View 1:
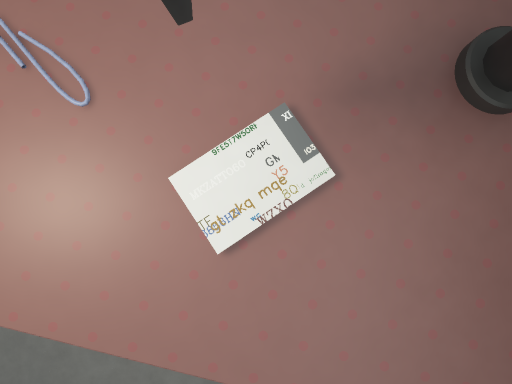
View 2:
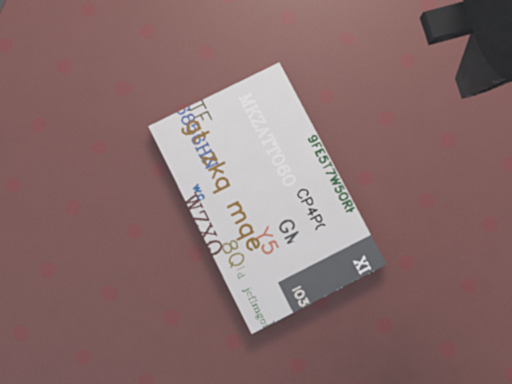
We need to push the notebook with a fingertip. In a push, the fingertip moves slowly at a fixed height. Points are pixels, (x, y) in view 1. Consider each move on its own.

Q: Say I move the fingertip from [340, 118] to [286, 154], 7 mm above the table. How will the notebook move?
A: It slides along with almost no turn.

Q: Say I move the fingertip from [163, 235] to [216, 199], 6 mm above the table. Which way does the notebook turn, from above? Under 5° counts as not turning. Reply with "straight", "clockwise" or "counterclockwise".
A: straight

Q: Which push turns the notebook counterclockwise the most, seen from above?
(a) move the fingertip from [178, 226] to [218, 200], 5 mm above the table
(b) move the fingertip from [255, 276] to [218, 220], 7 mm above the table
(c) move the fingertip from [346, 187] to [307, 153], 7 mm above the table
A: (c)

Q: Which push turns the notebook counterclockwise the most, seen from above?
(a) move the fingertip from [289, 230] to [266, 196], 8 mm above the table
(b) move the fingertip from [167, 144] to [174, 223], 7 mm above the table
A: (b)

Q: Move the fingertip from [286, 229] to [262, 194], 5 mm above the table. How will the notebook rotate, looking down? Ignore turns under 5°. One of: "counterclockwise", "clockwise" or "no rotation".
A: no rotation

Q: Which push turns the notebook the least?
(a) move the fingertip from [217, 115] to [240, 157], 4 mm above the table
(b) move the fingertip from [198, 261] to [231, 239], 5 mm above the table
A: (a)
